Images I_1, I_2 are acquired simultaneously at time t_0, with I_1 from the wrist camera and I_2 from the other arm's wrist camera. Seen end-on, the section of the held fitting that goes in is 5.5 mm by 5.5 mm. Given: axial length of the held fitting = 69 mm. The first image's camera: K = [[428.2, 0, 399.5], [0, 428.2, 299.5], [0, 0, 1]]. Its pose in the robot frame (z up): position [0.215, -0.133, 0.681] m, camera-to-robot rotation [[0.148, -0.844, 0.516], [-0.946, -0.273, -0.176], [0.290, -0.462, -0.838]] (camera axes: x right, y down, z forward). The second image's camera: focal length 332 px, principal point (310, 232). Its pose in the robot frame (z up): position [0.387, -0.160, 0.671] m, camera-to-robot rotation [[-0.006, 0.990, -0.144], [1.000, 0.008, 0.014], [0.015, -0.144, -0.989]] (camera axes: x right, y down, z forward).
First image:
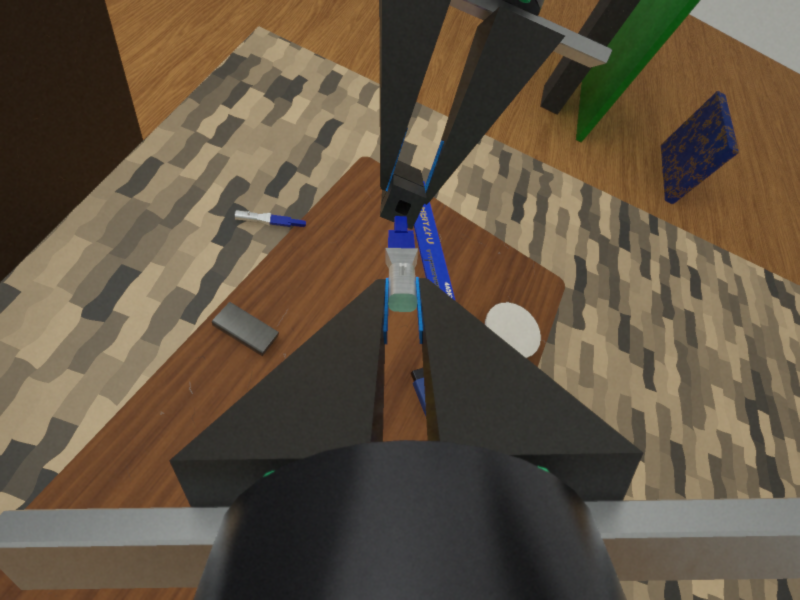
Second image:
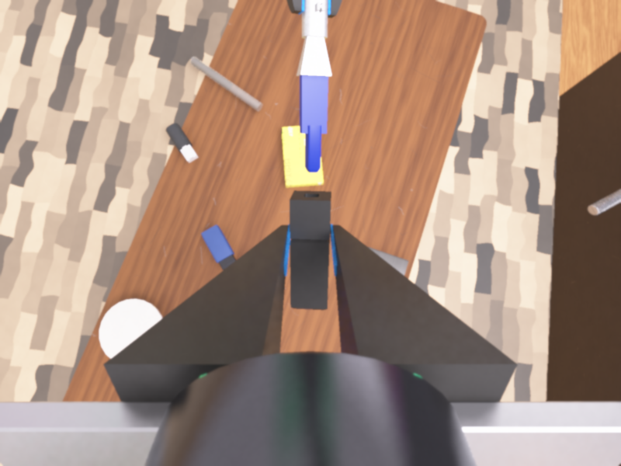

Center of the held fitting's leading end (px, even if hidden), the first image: (400, 220)
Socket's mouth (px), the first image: (403, 207)
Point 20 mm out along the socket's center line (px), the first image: (403, 223)
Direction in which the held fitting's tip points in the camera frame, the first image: [-0.01, -0.52, 0.85]
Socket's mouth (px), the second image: (311, 195)
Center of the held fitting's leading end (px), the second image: (312, 171)
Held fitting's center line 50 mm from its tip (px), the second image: (314, 33)
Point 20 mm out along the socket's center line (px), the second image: (312, 145)
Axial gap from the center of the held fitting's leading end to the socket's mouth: 9.2 mm
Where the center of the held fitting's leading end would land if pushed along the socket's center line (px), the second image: (312, 193)
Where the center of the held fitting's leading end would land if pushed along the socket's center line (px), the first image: (400, 213)

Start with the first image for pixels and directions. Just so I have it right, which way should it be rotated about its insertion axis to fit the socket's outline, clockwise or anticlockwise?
Clockwise

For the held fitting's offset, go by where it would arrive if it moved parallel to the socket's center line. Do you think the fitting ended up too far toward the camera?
No

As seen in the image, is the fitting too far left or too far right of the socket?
Too far left

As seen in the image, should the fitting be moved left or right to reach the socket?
Right

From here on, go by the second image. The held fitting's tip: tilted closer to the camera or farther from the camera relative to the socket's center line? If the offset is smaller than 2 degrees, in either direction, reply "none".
none
